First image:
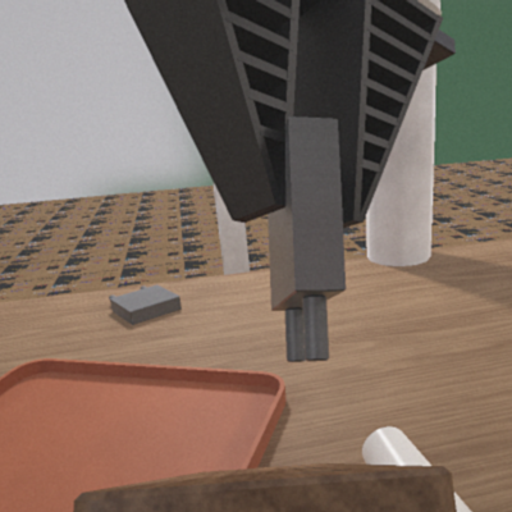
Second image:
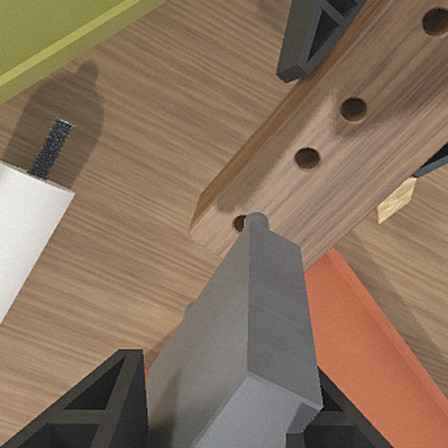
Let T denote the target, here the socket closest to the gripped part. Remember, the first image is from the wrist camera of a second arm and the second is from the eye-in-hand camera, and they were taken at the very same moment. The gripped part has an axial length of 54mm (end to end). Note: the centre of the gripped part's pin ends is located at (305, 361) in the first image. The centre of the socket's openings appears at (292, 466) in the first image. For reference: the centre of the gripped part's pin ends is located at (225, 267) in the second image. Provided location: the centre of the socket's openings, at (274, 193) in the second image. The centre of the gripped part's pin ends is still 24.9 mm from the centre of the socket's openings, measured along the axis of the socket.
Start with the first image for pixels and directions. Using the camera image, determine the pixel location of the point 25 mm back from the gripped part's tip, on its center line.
(301, 263)
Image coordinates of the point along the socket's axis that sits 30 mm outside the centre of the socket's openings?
(285, 335)
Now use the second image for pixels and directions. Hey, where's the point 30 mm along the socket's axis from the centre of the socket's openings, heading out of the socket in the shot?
(265, 272)
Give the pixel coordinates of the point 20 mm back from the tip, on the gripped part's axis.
(220, 325)
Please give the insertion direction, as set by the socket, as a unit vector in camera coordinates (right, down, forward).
[0.10, -0.46, 0.88]
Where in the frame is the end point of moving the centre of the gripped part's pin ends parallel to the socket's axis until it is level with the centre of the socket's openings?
(239, 204)
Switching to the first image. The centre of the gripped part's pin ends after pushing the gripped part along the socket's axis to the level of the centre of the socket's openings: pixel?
(312, 464)
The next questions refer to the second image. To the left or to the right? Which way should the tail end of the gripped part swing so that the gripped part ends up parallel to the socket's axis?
Left
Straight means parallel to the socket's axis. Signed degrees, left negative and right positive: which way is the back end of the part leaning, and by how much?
+4°
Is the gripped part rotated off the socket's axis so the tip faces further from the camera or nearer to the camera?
Further
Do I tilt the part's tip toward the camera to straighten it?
Yes.
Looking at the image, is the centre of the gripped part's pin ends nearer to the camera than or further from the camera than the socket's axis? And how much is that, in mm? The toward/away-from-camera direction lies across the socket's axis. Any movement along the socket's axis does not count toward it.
5.3 mm further
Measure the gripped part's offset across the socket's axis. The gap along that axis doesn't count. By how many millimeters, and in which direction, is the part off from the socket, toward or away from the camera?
5.3 mm away from the camera
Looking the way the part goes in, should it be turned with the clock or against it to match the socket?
With it
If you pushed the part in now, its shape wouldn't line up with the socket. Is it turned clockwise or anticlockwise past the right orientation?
It's turned anticlockwise past it.
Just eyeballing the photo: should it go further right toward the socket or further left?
It should go further right.
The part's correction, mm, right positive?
8.8 mm
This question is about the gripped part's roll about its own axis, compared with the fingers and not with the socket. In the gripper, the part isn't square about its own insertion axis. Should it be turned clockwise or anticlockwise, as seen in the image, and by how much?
anticlockwise, 31°
